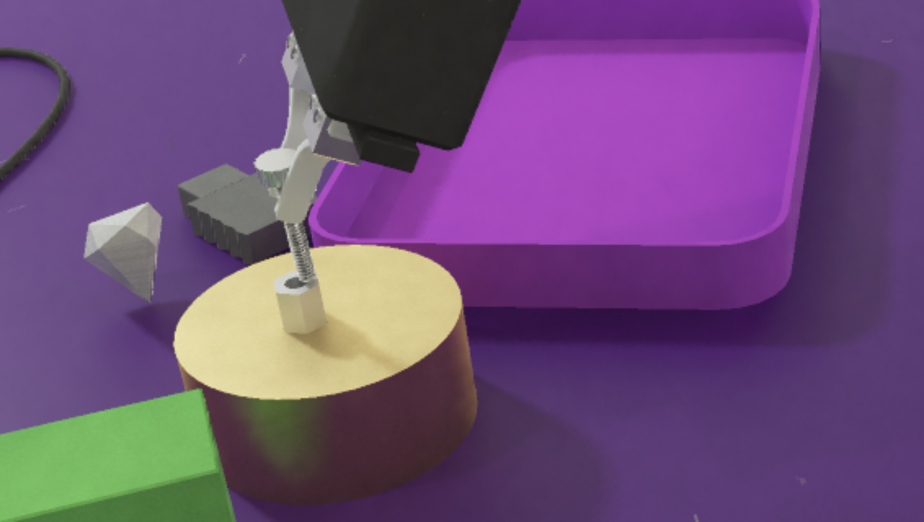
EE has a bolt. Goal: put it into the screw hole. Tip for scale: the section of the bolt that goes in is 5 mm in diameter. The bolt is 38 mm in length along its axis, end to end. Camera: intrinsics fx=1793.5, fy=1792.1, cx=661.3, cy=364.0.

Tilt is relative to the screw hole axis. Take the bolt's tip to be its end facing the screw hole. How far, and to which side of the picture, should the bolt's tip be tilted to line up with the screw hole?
2° to the left
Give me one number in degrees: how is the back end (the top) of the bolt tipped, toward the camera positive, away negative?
+3°
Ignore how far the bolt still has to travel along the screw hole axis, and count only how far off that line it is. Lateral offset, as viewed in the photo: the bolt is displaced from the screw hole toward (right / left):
Right
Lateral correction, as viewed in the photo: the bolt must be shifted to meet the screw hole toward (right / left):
Left
